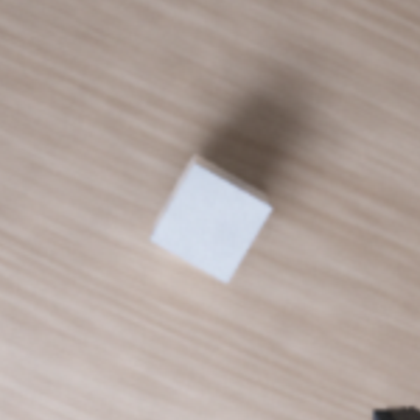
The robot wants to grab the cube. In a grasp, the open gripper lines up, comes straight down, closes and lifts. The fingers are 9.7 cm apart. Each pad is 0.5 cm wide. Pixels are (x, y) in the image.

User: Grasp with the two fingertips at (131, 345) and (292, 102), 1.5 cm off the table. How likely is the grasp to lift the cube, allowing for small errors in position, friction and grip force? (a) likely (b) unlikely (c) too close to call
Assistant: a
